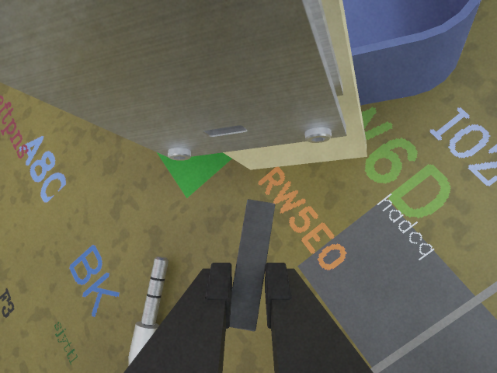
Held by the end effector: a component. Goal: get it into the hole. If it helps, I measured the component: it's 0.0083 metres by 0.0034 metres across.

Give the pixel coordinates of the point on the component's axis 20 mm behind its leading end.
x=250, y=270
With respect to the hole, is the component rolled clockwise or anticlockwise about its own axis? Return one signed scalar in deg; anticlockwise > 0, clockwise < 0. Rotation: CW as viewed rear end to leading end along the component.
-20
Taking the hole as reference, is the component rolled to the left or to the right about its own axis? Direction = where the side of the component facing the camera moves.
right
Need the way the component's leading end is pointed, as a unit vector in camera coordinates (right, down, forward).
[0.17, -0.97, 0.18]
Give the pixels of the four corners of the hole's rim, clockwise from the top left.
x=202, y=131, x=240, y=125, x=247, y=131, x=210, y=136
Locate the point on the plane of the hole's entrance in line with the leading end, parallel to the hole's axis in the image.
x=260, y=167
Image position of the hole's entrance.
x=224, y=131
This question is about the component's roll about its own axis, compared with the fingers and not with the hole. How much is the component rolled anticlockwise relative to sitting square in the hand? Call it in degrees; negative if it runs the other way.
0
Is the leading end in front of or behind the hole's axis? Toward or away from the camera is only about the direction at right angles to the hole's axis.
behind
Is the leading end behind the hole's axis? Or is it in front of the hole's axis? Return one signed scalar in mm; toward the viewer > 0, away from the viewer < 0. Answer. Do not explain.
-32.5
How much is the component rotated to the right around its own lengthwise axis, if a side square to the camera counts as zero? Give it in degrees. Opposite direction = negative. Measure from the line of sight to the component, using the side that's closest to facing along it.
1
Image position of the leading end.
x=261, y=201
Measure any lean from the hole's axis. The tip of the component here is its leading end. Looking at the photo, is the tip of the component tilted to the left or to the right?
To the right.
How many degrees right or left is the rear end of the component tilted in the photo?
11° left.
